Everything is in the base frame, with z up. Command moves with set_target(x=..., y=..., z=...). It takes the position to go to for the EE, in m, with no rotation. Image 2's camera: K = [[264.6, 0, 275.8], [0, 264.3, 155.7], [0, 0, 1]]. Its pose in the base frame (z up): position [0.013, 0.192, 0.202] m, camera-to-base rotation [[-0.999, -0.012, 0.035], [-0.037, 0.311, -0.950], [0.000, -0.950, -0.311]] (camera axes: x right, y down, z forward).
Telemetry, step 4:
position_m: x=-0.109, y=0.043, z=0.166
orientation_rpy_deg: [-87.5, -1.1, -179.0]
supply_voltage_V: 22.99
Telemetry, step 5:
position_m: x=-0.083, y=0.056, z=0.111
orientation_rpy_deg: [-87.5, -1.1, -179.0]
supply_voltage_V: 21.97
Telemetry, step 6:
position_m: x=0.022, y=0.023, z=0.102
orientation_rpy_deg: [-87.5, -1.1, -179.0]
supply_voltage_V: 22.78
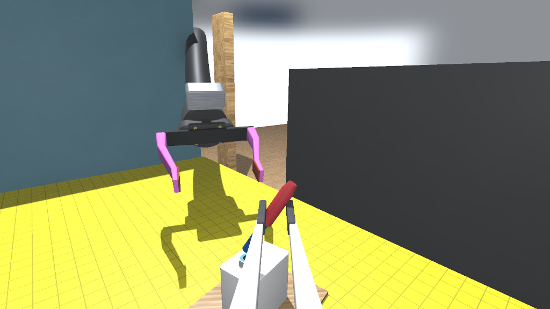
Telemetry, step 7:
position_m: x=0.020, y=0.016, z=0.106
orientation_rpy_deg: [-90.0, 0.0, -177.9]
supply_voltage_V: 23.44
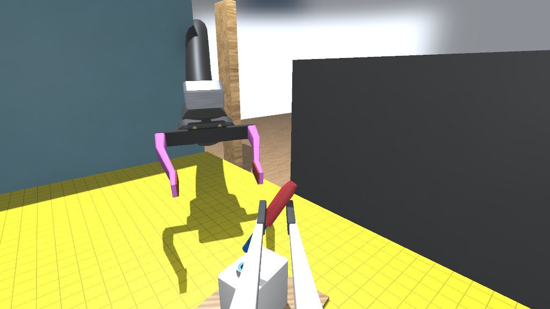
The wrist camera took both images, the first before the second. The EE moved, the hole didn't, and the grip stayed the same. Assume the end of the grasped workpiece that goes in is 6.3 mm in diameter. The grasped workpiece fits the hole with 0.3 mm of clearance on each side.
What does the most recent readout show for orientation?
[-90.0, 0.0, -177.9]
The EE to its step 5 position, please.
set_target(x=-0.083, y=0.056, z=0.111)
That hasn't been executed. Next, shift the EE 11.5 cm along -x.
set_target(x=-0.095, y=0.016, z=0.106)
